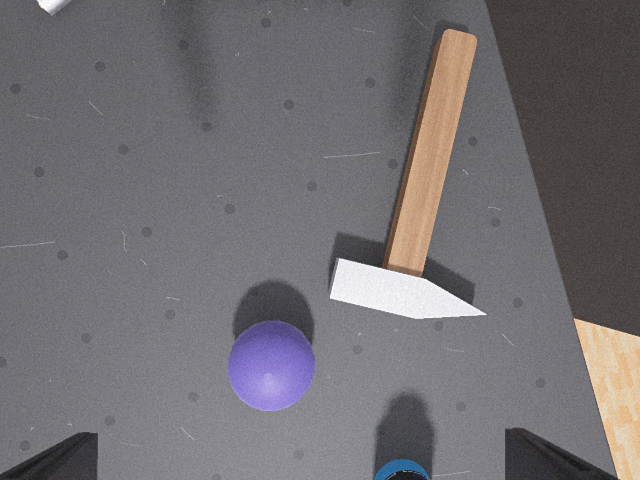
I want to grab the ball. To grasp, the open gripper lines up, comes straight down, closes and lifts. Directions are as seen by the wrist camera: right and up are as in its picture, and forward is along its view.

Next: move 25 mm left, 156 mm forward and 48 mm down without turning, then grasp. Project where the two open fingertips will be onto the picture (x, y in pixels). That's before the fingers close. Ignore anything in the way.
(183, 417) and (359, 416)

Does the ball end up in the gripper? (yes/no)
no
